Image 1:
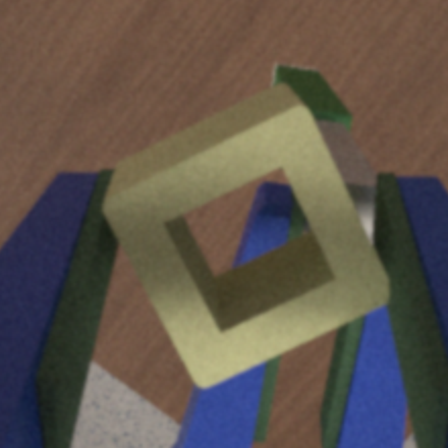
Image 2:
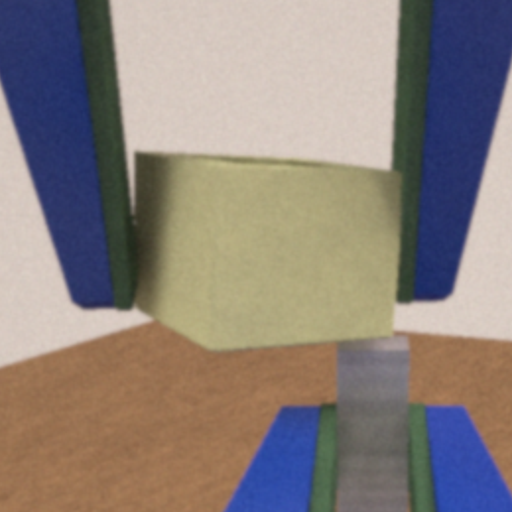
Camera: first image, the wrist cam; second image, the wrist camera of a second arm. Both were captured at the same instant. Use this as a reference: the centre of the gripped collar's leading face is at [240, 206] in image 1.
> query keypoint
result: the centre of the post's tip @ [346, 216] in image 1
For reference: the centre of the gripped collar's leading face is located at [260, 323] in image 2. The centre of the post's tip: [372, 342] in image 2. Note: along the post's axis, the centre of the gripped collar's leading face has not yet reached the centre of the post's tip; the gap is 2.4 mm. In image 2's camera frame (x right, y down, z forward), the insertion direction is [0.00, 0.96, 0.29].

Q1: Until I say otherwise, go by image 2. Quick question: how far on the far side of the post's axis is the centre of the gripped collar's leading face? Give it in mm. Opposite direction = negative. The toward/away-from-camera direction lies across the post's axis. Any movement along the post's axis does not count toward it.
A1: 0.7

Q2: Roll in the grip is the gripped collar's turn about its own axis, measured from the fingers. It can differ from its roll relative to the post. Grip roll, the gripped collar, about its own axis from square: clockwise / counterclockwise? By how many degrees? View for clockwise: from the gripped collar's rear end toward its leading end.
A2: counterclockwise, 26°

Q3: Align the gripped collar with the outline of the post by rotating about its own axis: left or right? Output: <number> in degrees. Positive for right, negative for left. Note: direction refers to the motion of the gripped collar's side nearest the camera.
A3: -34

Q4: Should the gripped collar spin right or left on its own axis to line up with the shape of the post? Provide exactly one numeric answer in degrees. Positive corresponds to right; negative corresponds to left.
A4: -34

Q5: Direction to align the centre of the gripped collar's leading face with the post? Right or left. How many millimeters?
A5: right, 13.4 mm

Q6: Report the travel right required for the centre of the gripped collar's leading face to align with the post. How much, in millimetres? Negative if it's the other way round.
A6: 13.4

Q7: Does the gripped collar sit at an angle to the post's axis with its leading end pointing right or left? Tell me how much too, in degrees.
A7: left, 4°

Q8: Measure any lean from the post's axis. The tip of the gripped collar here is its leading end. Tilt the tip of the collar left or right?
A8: Right
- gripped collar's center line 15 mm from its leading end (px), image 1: [248, 241]
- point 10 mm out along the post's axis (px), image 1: [355, 237]
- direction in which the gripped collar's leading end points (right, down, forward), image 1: [-0.03, -0.23, 0.97]
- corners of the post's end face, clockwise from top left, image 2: [338, 335], [406, 335], [409, 350], [336, 350]
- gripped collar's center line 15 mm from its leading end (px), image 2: [265, 195]
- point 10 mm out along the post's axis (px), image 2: [373, 259]
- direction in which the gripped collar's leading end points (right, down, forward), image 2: [-0.07, 0.95, 0.30]
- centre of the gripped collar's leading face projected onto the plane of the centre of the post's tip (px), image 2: [261, 342]
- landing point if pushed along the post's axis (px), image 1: [240, 201]

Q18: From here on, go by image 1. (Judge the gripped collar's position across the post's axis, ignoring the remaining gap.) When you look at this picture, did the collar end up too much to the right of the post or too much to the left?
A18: left

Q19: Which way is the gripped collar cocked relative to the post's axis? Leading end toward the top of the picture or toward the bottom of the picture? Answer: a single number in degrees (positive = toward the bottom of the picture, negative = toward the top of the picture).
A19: -1

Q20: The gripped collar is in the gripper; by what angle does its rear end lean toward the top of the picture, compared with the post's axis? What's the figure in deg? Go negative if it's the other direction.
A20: -1

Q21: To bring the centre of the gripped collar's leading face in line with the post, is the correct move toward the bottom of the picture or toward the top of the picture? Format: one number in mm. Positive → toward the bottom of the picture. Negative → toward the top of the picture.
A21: 1.7

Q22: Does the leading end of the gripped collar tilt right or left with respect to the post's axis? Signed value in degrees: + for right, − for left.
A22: -4
